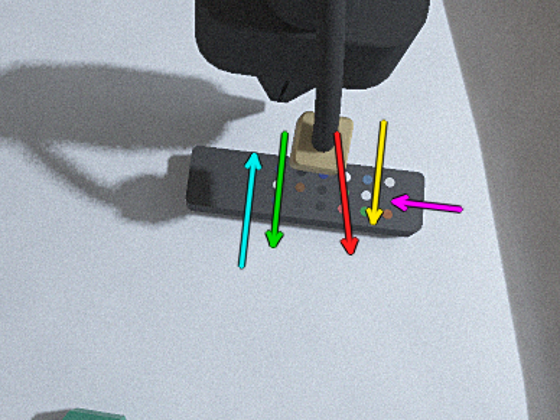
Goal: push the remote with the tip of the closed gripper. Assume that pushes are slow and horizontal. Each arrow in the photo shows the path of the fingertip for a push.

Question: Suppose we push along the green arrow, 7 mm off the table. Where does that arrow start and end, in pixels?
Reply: From [284, 133] to [273, 244]

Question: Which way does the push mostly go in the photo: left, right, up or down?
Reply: down

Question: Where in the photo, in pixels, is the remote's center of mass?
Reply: [303, 191]

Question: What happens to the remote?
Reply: It slides, and turns counterclockwise by about 40° (seen from above).
